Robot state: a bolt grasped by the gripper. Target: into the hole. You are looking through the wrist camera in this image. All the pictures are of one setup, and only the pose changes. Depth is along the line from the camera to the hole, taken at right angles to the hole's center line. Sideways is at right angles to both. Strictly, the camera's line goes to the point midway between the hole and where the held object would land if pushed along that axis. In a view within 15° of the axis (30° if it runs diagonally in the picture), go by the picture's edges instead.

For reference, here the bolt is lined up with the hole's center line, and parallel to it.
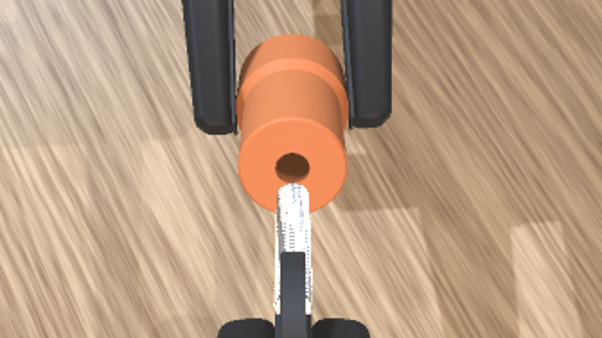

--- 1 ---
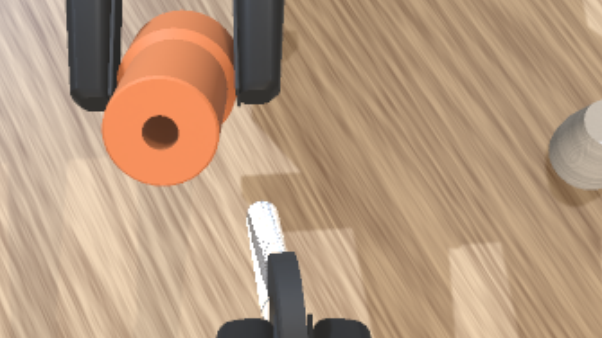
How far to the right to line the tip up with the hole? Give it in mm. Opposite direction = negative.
-18
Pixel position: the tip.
[262, 214]
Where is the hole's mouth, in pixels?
[160, 132]

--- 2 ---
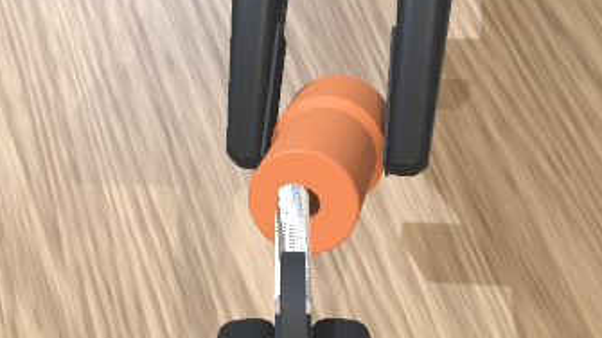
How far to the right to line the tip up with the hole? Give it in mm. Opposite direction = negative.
2
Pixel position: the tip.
[292, 196]
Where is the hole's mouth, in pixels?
[302, 203]

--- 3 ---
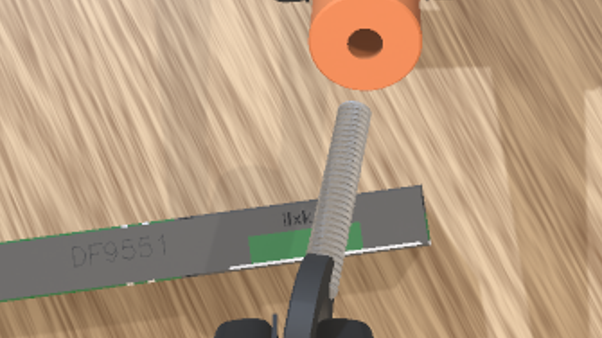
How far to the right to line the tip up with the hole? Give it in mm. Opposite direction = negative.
1
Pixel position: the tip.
[354, 110]
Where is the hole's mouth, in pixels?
[365, 44]

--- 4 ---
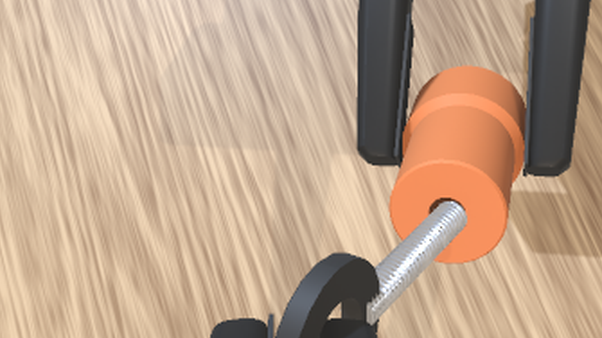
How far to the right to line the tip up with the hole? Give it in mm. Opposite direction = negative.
-1
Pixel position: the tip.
[452, 215]
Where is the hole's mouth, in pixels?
[447, 213]

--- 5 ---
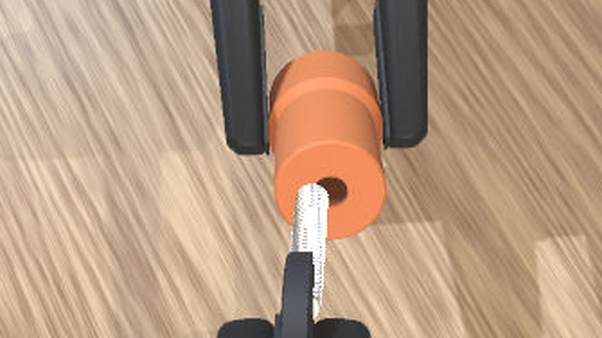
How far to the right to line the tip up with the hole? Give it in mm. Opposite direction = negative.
3
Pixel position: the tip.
[312, 197]
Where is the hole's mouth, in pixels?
[330, 192]

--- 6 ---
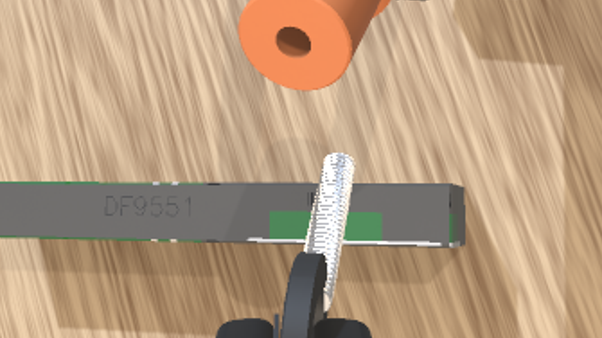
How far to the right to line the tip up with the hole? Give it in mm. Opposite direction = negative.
-14
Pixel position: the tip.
[339, 164]
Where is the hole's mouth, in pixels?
[293, 42]

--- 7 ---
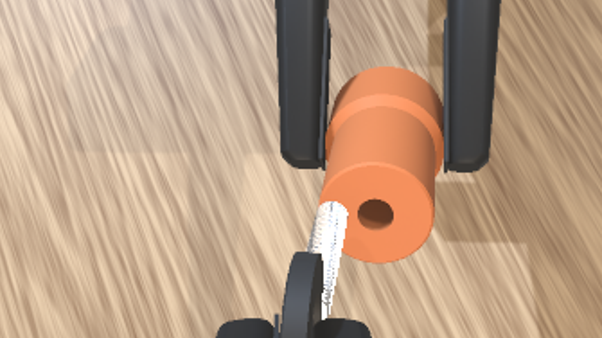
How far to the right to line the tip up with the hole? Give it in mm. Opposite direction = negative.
7
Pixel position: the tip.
[331, 215]
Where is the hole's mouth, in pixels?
[375, 215]
